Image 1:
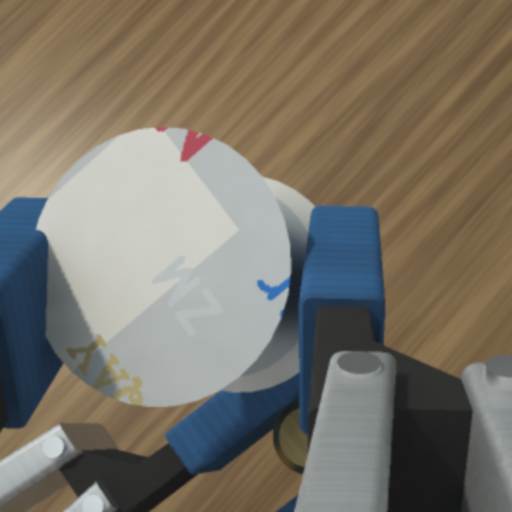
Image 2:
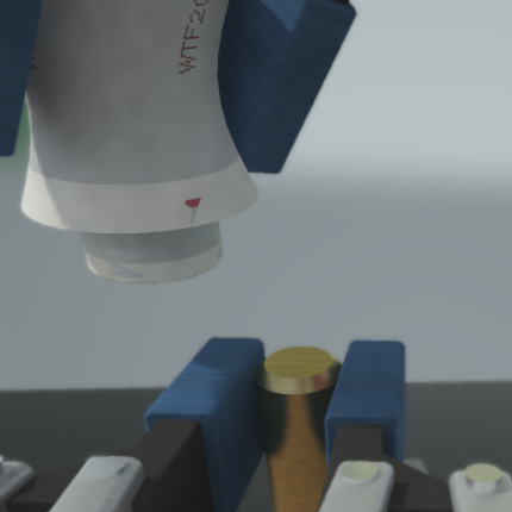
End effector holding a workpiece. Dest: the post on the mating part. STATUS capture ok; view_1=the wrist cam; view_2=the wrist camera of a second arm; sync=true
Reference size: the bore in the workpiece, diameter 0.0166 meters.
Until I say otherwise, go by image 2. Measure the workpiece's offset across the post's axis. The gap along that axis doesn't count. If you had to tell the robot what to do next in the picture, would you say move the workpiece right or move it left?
I'd say move it right.

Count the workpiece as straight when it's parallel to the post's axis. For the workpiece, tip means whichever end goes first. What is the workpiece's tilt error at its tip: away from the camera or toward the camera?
The tip is off by 2° away from the camera.

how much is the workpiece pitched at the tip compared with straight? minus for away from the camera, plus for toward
-2°

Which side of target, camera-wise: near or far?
Far.

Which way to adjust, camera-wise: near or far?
Near.
